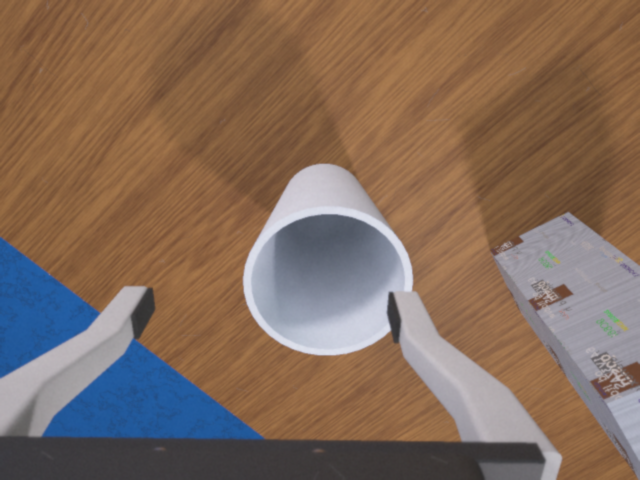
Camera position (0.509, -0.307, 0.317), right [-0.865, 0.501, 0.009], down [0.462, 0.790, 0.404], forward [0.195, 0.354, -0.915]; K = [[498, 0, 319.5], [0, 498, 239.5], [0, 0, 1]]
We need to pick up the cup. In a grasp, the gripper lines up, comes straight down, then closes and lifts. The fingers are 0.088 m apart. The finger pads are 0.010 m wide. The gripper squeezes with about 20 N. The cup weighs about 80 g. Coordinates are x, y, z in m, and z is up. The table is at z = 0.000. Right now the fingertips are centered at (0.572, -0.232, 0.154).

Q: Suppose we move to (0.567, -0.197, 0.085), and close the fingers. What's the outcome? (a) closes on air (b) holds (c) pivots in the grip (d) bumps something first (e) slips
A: b
